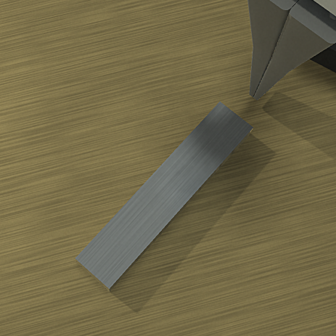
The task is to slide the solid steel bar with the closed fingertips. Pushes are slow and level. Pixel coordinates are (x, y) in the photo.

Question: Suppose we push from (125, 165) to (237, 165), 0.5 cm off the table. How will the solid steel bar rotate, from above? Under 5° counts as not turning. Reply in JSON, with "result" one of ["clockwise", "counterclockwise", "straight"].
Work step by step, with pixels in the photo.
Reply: In the photo, it goes mostly right.
The center of mass is at (166, 194).
The push's line passes above the center of mass.
Pushing right, above the center of mass, turns it clockwise.
Answer: {"result": "clockwise"}
